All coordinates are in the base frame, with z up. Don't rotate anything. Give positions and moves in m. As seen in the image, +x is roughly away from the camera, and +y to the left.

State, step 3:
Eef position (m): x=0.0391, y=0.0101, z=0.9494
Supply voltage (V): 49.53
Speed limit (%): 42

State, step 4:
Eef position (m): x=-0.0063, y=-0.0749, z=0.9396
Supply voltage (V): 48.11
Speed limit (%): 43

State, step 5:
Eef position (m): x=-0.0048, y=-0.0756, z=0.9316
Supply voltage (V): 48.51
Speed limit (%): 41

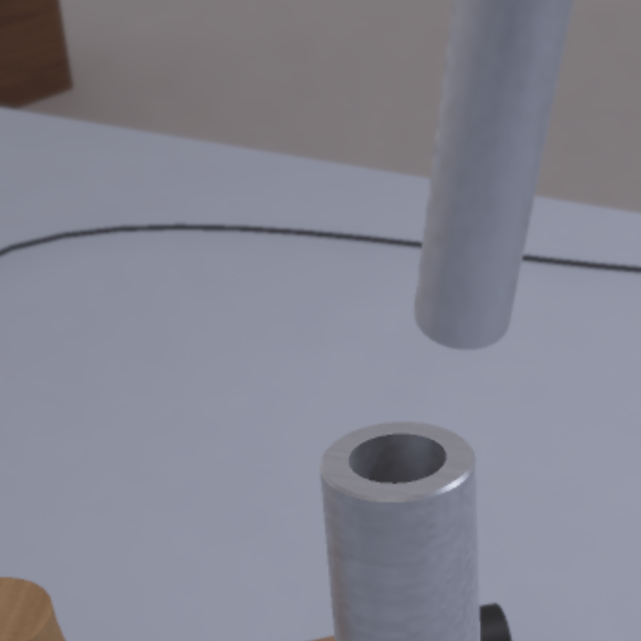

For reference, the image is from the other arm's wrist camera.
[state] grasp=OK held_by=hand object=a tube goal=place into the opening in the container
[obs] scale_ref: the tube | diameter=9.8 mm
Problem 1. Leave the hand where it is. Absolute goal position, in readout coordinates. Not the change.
x=-0.0048, y=-0.0756, z=0.9316

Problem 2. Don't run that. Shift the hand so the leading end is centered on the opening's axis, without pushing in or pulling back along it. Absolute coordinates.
x=0.0070, y=-0.0666, z=0.9316

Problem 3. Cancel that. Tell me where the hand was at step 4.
x=-0.0063, y=-0.0749, z=0.9396
